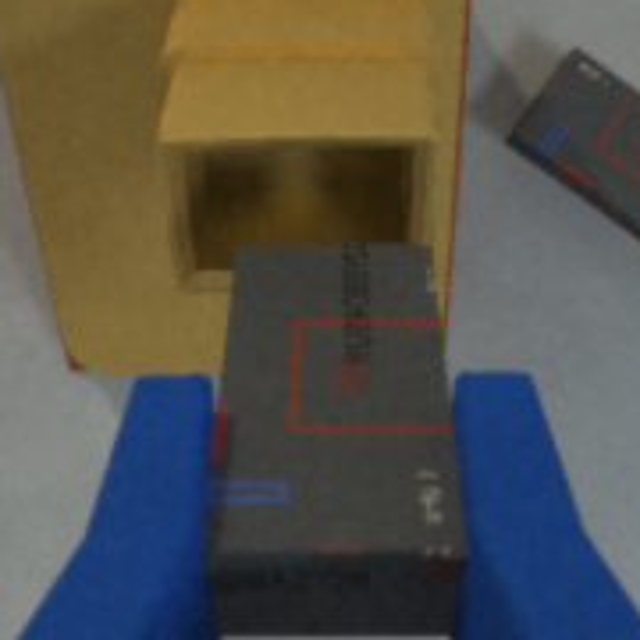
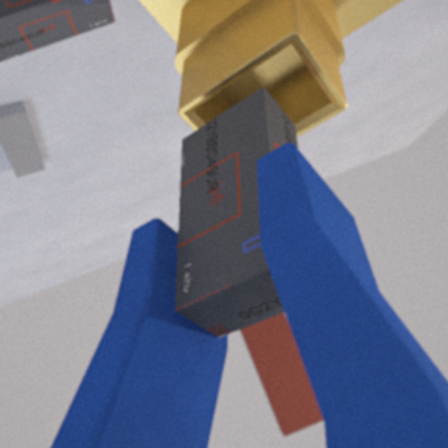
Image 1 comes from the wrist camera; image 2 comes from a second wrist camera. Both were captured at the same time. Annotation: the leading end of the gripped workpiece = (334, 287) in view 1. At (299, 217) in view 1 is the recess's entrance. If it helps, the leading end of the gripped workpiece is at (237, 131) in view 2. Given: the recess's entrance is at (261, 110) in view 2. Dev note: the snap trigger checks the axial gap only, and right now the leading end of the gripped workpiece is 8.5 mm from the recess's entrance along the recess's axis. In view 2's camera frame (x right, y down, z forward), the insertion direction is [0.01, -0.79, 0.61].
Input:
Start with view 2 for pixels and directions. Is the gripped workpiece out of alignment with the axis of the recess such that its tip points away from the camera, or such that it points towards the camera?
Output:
towards
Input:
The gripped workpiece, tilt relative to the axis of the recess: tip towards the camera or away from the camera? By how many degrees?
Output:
towards, 2°
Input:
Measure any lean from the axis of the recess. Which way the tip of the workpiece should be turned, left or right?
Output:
It should be turned to the right.
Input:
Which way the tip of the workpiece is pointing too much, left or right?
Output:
It points too much to the left.
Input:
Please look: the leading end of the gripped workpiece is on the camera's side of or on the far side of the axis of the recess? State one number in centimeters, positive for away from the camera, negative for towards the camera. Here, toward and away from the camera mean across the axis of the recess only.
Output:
-0.1
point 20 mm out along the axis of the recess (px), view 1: (296, 328)
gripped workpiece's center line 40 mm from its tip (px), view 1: (334, 565)
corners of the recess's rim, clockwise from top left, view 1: (179, 159), (414, 154), (409, 275), (194, 278)
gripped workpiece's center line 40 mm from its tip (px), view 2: (245, 288)
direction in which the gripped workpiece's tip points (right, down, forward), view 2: [-0.02, -0.81, 0.58]
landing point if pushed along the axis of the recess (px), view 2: (237, 107)
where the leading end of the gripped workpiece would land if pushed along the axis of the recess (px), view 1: (333, 243)
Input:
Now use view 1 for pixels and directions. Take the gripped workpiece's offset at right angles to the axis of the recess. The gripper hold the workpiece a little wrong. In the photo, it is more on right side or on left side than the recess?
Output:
Right side
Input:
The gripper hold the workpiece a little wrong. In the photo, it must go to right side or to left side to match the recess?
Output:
Left side
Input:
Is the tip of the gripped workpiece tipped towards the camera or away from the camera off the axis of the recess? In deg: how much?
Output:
away, 2°
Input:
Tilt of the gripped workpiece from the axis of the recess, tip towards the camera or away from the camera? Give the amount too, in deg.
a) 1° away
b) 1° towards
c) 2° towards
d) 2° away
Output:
d
